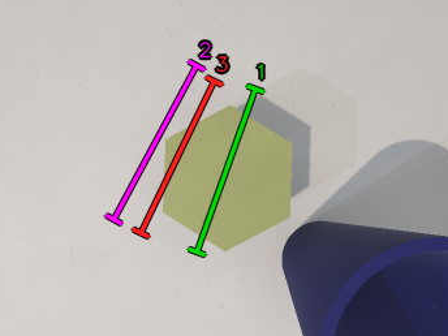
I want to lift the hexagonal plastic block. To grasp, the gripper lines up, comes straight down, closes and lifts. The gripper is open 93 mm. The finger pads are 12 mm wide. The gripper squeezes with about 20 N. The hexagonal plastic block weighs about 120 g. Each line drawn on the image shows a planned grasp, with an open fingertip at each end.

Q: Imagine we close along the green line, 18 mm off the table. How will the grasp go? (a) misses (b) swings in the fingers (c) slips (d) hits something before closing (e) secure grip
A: e
